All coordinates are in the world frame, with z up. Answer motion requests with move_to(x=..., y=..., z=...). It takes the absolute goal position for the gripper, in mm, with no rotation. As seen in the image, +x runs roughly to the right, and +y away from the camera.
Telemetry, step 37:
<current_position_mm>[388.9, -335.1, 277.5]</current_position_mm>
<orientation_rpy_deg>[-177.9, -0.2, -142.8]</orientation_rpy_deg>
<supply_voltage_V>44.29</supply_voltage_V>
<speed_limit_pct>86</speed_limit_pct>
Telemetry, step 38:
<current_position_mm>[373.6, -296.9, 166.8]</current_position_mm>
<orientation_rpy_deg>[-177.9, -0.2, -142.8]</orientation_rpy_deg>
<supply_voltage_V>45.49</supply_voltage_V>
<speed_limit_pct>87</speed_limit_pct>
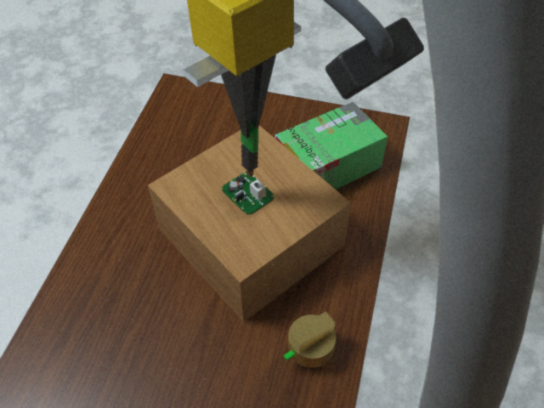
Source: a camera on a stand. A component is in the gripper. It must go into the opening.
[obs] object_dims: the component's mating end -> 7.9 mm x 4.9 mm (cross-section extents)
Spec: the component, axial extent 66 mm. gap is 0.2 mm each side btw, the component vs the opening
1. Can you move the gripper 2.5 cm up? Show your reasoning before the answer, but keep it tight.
Now at [373.6, -296.9, 166.8]
Move by [0.0, 0.0, 25.0]
x: 373.6 + 0.0 = 373.6
y: -296.9 + 0.0 = -296.9
z: 166.8 + 25.0 = 191.8
=> move_to(x=373.6, y=-296.9, z=191.8)
